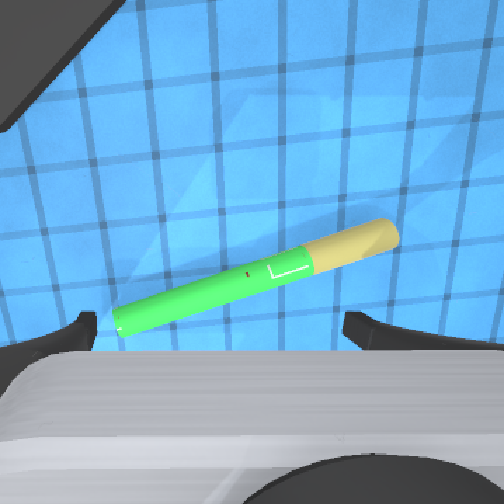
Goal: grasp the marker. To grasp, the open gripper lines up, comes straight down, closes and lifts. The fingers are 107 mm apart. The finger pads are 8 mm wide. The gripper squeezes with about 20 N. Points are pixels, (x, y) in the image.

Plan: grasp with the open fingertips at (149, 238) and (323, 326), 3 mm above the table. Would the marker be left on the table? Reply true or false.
false
